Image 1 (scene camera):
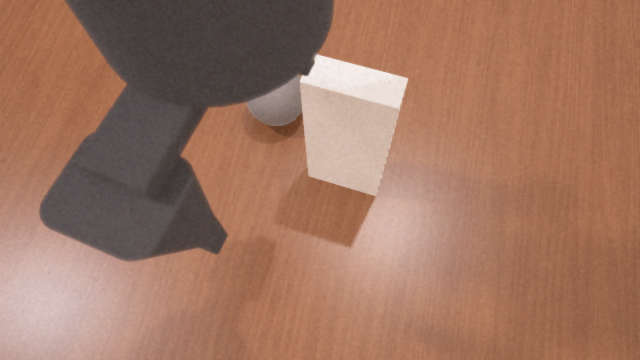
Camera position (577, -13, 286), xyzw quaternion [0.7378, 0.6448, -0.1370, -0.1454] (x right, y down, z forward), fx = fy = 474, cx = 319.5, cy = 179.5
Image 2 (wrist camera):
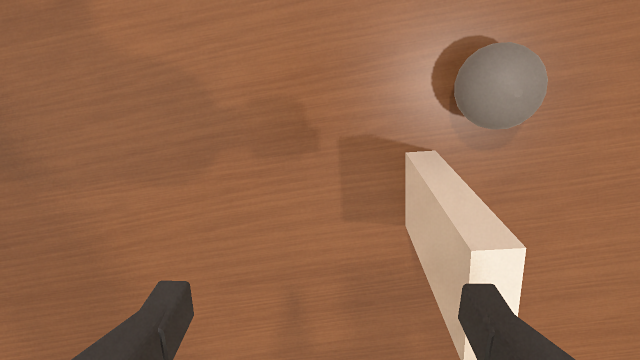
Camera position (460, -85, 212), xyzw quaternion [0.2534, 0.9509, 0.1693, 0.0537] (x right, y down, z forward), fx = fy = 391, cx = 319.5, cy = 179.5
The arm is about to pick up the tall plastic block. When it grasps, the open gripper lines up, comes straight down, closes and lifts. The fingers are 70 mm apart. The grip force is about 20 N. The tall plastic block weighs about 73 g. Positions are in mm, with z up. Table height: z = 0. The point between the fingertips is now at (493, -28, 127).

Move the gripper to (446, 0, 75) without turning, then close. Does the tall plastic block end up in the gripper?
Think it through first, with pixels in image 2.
Open fingertips: (375, 217) and (557, 218)
Their height above the table: 75 mm
Way in: clear.
The fingers overlap it by 32 mm from their tips.
Width at the pads: 16 mm
Once gripped, the pads press on it head-on.
Weight: about 73 g
Center of mass: (446, 233), 18 mm horizontally from the middle of where it's gripped
The pads can hold that.
Answer: Yes.
